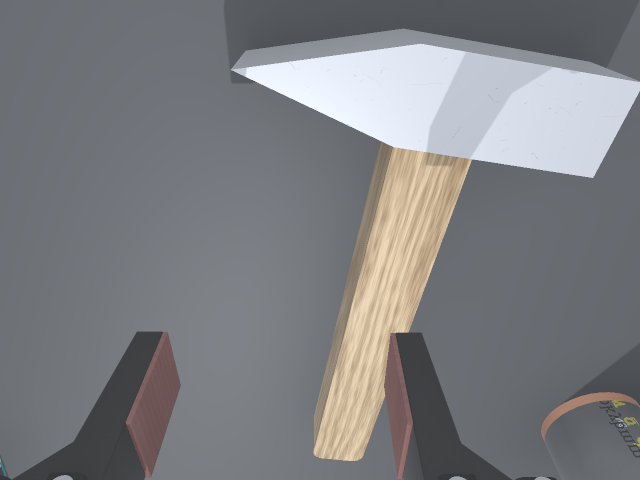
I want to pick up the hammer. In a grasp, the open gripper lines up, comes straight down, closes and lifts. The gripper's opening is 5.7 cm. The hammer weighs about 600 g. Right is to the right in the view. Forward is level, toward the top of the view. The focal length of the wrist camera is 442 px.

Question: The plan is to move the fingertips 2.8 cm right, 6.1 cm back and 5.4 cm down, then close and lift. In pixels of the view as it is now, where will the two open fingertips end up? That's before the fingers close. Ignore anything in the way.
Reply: (295, 360) and (423, 361)

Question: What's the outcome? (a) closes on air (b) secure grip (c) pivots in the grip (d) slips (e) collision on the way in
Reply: c
